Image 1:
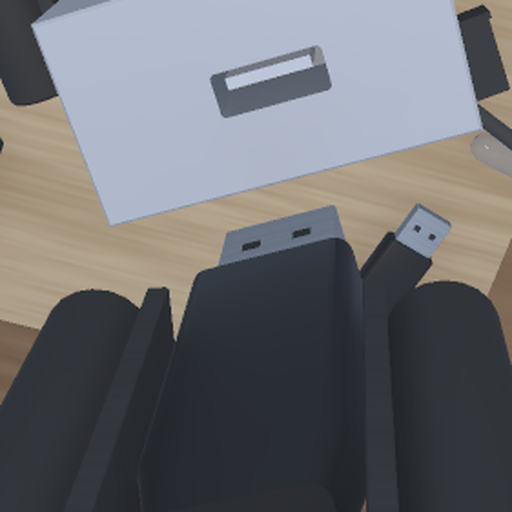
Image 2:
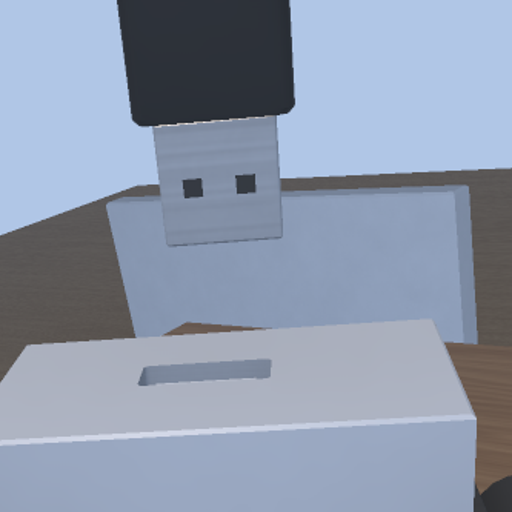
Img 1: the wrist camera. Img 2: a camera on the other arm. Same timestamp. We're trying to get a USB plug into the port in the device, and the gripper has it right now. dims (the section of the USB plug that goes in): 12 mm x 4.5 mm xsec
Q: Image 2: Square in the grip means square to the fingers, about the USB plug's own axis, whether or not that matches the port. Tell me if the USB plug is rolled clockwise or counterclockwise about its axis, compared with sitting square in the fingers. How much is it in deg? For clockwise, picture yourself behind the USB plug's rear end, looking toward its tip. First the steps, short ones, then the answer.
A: Across its tip, its midline runs from (168, 242) to (283, 233)
Square in the fingers, that would run from (171, 238) to (281, 237)
So it's rolled about 14° counterclockwise
So: 14 degrees counterclockwise

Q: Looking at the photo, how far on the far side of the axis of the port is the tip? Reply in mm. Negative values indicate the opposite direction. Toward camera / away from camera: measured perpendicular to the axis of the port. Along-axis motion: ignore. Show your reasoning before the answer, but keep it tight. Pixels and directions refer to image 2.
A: Image 2: tip at (225, 237), port at (205, 372)
Image 1: tip at (285, 236), port at (270, 82)
Let g be the gap along the axis, d the offset away from image 2's camera, and s the offset to the right in image 2
s ≈ 3.3 mm
In image 2 it looks 13.6 mm out along the axis: 0.93 g + 0.36 d - 0.01 s = 13.6
In image 1 it looks 15.2 mm out along the axis: 0.28 g + 0.78 d + 0.56 s = 15.2
Solving: g = 9.3 mm, d = 13.8 mm
So: +13.8

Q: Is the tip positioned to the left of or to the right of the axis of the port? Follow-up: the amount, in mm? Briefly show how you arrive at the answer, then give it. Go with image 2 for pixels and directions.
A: Tip at (225, 237), port at (205, 372)
Gap along the axis ≈ 9.2 mm
Pushed straight in, it lands at (233, 322)
Its miss has a component of 32.2 px right
Scale that way ≈ 9.79 px/mm
Offset = 32.2 / 9.79 = 3.3 mm
So: 3.3 mm right

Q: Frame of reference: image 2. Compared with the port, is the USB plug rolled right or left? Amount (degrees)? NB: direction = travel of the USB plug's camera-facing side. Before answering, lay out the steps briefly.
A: Across its tip, its midline runs from (168, 242) to (283, 233)
Matched to the port, that would run from (168, 242) to (283, 233)
So it's rolled about 0°
So: 0 degrees

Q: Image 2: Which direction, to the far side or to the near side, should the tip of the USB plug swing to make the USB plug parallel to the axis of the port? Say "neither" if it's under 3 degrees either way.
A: neither
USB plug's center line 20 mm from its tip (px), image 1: (273, 325)
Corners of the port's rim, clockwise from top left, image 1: (208, 76), (320, 44), (333, 88), (222, 119)
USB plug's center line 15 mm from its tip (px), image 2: (211, 83)
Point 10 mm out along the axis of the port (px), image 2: (194, 269)
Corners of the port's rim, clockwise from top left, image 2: (144, 366), (271, 358), (270, 378), (136, 386)
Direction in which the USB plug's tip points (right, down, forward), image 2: [0.09, 0.88, 0.46]
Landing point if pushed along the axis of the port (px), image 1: (290, 204)

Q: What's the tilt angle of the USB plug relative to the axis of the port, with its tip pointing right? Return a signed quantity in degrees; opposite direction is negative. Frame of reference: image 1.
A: 0
